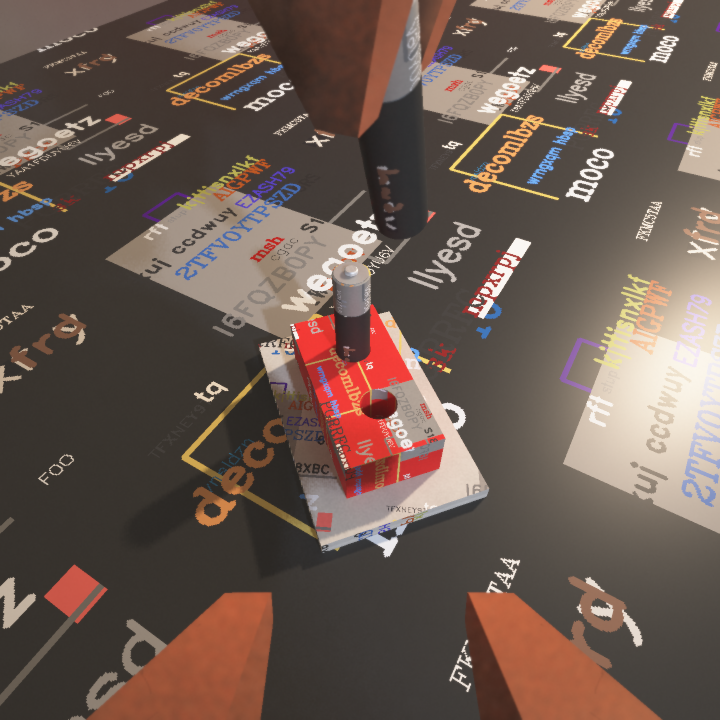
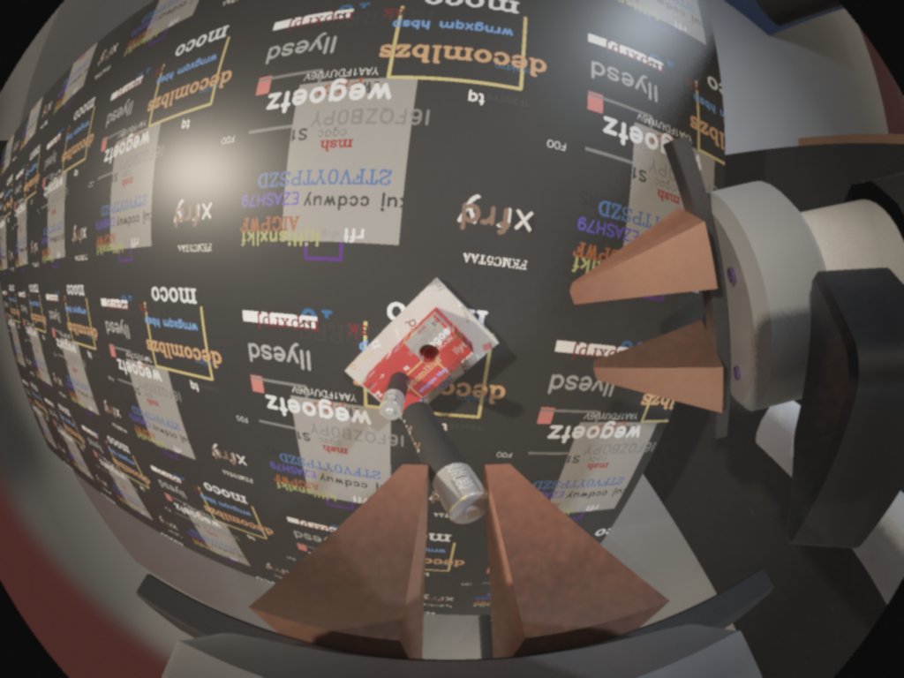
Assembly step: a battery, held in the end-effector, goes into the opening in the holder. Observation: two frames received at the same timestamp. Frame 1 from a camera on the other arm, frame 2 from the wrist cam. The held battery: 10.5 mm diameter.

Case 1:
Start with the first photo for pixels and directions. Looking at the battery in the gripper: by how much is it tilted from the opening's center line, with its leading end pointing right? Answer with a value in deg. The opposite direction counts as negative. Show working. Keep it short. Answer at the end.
Leading end at (401, 218)
20 mm back along its center line: (392, 142)
If it were straight, that would be at (407, 115)
The difference has a component of 14.3 px left
At about 6.09 px/mm, that's 14.3 / 6.09 = 2.3 mm
Its rear end leans asin(2.3 / 20) = 7° that way, so its leading end points right
Final answer: 7
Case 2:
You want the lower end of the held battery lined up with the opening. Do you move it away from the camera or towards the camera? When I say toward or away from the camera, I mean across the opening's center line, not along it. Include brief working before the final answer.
The first photo: leading end at (401, 218), opening at (378, 403)
The second photo: leading end at (416, 414), opening at (428, 354)
Let g be the gap along the axis, d the offset away from the first photo's camera, and s the offset to the right in the first photo
s ≈ 3.4 mm
In the first photo it looks 36.3 mm out along the axis: 0.6 g + 0.8 d - 0.01 s = 36.3
In the second photo it looks -0.8 mm across the axis (right is positive): -0.86 d - 0.52 s = -0.8
Solving: g = 62.1 mm, d = -1.1 mm
Final answer: away
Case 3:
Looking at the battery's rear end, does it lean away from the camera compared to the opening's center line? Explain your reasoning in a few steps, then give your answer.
If it were straight, the battery would be seen about 56° from end-on
It's seen about 37° from end-on
Its rear end leans 56 - 37 = 19° towards the camera, so its leading end points away from the camera
Final answer: no
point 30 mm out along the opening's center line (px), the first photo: (380, 329)
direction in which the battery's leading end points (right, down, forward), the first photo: [0.15, 0.36, 0.92]
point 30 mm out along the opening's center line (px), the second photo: (424, 380)
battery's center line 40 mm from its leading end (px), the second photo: (464, 498)
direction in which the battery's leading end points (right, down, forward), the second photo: [-0.36, -0.29, 0.89]
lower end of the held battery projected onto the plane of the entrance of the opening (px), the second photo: (428, 347)
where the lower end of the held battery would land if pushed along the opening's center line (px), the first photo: (390, 407)
